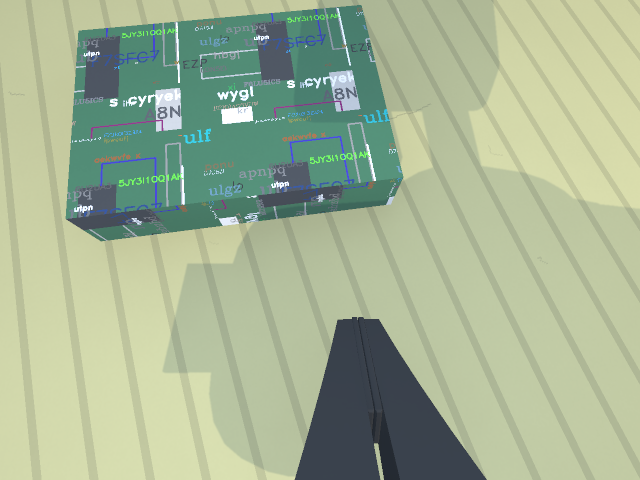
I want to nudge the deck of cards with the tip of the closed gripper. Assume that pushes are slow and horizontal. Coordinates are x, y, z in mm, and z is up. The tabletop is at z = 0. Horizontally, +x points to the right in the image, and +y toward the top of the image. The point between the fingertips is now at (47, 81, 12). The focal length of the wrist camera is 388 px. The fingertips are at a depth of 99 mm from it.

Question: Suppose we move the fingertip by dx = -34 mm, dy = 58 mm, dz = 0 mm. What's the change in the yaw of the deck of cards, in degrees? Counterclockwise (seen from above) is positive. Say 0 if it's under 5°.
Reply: 0

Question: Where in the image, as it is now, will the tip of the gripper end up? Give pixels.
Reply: (238, 133)
